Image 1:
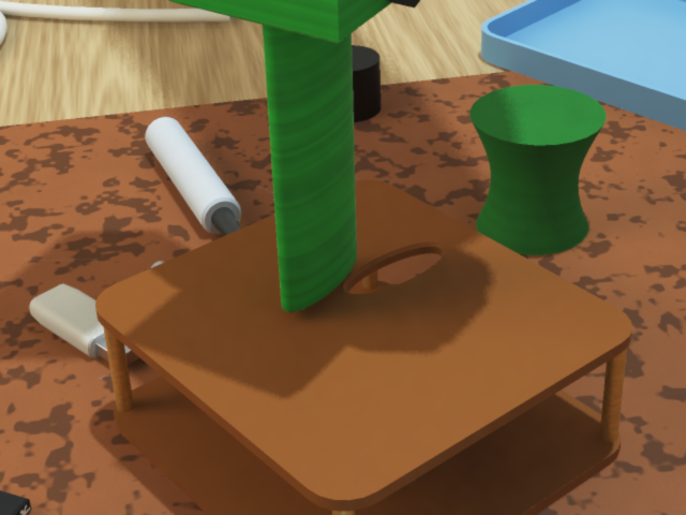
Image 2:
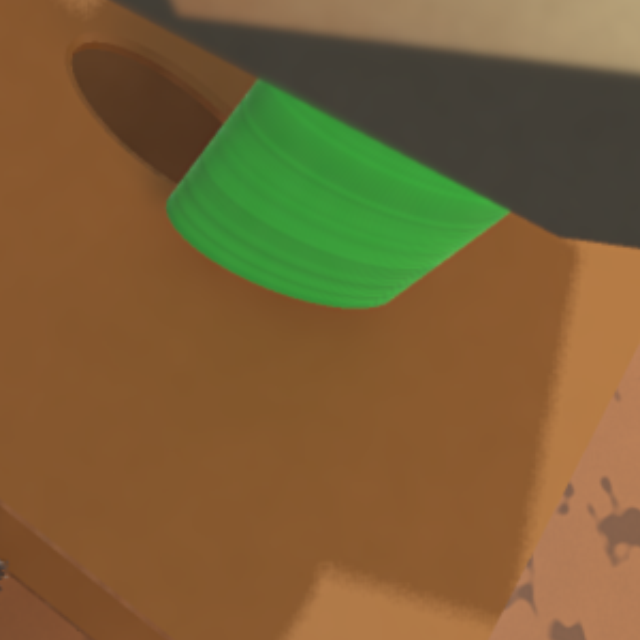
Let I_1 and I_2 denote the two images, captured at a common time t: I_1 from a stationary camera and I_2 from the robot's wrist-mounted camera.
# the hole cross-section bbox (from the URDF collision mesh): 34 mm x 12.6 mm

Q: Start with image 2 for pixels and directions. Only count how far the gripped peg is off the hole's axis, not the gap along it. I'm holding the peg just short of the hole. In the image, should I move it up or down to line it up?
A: up
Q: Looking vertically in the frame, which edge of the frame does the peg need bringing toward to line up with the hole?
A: The top edge
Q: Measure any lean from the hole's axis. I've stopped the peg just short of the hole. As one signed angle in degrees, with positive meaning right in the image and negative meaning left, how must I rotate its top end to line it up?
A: -2°
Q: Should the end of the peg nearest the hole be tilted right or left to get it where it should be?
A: right
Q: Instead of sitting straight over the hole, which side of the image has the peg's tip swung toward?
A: Left
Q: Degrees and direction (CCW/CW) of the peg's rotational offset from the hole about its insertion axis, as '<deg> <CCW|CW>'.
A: 19 CCW
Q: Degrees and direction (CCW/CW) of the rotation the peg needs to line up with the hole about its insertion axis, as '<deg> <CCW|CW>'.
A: 19 CW
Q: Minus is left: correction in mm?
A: -16.8 mm
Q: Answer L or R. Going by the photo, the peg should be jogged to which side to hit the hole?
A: L
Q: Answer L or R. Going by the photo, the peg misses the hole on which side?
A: R
